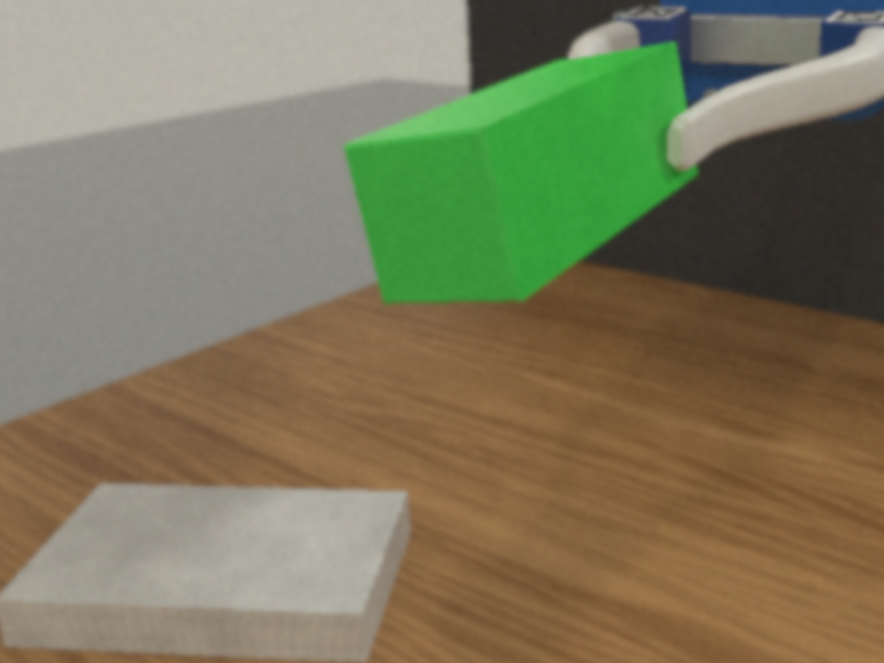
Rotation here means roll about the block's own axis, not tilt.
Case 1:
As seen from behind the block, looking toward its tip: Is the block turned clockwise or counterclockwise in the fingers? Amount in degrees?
10 deg clockwise
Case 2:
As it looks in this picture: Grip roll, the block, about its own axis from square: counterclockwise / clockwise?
Counterclockwise
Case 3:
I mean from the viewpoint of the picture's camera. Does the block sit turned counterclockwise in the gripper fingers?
Yes
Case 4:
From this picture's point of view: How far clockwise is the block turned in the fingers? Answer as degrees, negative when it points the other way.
-10
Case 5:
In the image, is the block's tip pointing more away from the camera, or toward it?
Toward
